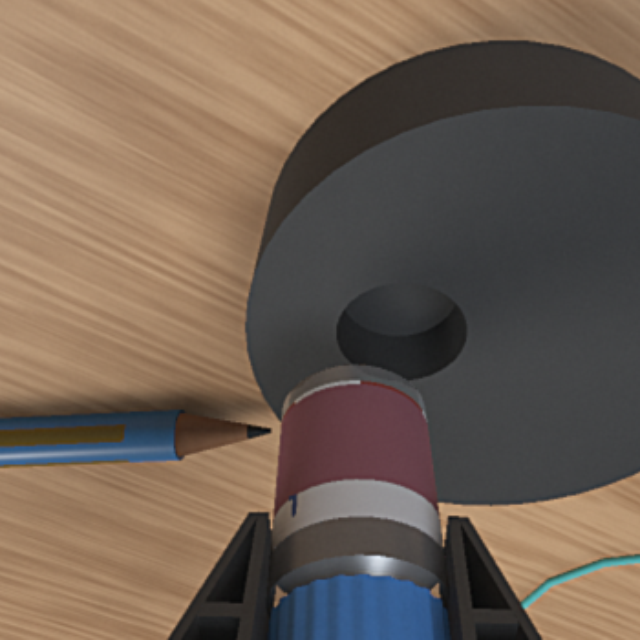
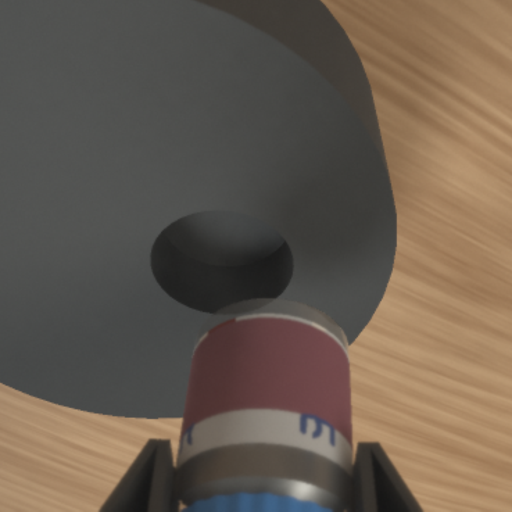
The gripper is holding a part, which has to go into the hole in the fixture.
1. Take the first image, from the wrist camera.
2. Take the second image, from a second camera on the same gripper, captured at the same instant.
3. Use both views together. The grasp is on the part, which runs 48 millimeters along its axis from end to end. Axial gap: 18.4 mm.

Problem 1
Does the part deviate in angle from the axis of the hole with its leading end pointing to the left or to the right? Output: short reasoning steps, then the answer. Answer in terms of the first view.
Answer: Leading end at (353, 406)
30 mm back along its center line: (357, 578)
If it were straight, that would be at (350, 575)
The difference has a component of 7.5 px to the right
At about 7.18 px/mm, that's 7.5 / 7.18 = 1.0 mm
Its back end leans asin(1.0 / 30) = 2° that way, so its leading end points to the left
Answer: Left
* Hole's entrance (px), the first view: (401, 334)
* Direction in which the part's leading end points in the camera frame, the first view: [-0.01, -0.55, 0.84]
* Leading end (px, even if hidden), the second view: (272, 343)
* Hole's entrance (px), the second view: (221, 265)
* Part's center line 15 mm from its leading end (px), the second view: (268, 416)
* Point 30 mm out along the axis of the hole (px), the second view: (211, 398)
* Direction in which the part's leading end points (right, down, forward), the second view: [0.06, -0.51, 0.86]
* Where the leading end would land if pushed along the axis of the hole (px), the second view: (272, 266)
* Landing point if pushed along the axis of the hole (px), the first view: (355, 333)

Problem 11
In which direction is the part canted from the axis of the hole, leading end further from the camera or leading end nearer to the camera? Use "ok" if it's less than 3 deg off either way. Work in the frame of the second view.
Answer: ok
